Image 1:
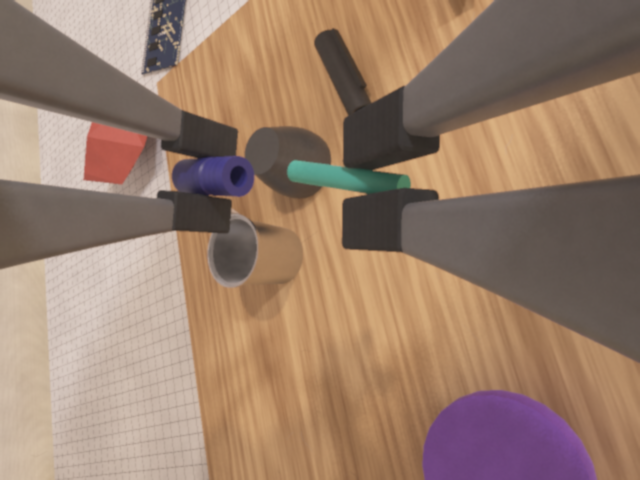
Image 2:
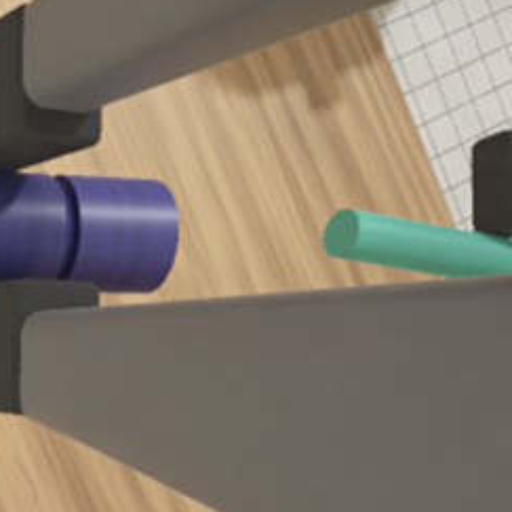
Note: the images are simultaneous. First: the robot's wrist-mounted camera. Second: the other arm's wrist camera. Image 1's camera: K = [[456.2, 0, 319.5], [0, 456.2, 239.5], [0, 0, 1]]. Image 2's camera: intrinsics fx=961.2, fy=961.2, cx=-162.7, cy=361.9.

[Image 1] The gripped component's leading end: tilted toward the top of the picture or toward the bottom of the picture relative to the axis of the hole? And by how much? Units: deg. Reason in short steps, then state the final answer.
Leading end at (295,171)
20 mm back along its center line: (369,182)
If it were straight, that would be at (370,169)
The difference has a component of 12.4 px toward the bottom of the picture
At about 5.44 px/mm, that's 12.4 / 5.44 = 2.3 mm
Its back end leans asin(2.3 / 20) = 7° that way, so its leading end points toward the top of the picture
Answer: up, 7 degrees
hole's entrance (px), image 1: (238,176)
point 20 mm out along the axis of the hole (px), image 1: (296,176)
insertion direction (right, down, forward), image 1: [-0.74, -0.09, 0.67]
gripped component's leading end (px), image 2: (340,233)
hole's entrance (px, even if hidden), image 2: (147,237)
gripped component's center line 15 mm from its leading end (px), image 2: (476,257)
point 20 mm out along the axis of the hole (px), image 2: (347,245)
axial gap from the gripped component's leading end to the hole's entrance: 19.3 mm
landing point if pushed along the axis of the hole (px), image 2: (147,224)
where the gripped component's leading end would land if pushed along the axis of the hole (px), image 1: (239,172)
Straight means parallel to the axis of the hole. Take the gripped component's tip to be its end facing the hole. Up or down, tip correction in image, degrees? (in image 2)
Down 7°
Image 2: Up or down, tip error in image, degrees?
Up 7°
